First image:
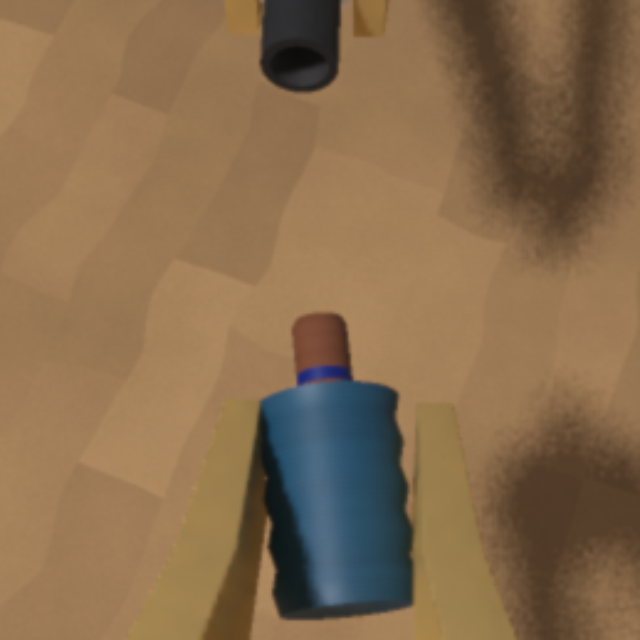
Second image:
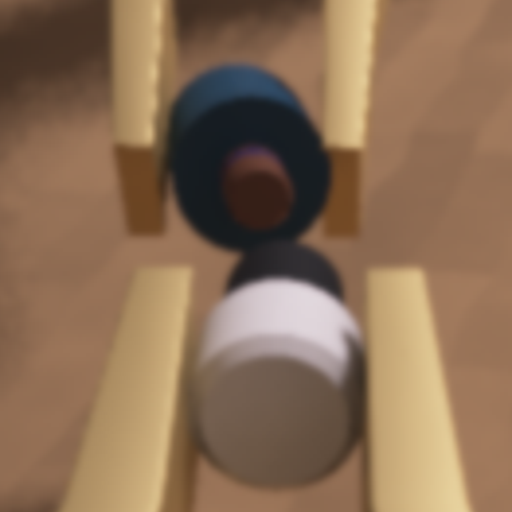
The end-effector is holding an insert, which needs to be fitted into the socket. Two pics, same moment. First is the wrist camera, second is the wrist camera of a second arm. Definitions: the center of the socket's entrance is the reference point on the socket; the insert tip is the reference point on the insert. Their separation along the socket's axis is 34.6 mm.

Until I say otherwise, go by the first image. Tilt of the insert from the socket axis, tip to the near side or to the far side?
Near side
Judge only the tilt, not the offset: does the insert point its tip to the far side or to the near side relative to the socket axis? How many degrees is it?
Near side, 6 degrees
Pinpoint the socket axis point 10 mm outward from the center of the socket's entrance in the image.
[296, 132]
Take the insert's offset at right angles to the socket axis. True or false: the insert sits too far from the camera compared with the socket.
True
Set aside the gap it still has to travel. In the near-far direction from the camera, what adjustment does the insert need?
Move it nearer the camera.
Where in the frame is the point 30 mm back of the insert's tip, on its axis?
[343, 559]
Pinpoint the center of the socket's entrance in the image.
[299, 66]
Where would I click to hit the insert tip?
[318, 321]
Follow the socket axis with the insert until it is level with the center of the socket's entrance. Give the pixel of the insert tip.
[327, 85]
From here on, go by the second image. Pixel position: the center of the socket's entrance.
[284, 296]
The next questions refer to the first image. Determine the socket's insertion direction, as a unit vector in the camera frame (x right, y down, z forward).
[0.02, -0.96, 0.28]
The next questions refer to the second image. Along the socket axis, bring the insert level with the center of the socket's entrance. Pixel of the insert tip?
[244, 332]
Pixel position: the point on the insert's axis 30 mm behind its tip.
[239, 142]
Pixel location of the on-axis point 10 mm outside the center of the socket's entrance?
[287, 253]
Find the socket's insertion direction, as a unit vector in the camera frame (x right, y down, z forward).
[0.00, 0.48, -0.88]
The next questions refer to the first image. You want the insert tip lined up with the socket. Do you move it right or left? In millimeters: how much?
Left, 3.8 mm
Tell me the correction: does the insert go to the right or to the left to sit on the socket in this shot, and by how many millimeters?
To the left, 3.8 millimeters
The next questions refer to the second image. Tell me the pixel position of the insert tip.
[260, 198]
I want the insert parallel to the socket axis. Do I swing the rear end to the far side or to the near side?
Near side
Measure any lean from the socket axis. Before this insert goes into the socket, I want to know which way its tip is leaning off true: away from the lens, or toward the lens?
Toward the lens
